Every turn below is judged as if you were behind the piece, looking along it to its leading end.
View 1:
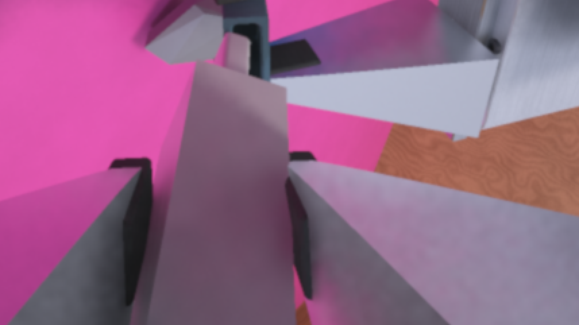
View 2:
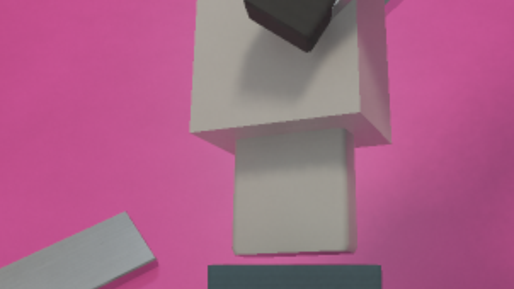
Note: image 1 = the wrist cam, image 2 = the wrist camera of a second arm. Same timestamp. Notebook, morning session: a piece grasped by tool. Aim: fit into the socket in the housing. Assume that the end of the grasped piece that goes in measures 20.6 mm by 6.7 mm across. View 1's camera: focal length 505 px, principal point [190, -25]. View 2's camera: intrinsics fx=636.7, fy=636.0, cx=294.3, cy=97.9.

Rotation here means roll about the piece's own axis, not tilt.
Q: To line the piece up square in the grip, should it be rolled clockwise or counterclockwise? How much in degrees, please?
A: Counterclockwise, 19.7°
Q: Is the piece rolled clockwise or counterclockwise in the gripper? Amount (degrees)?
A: Clockwise, 19.7°
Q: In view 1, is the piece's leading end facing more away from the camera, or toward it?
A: Away
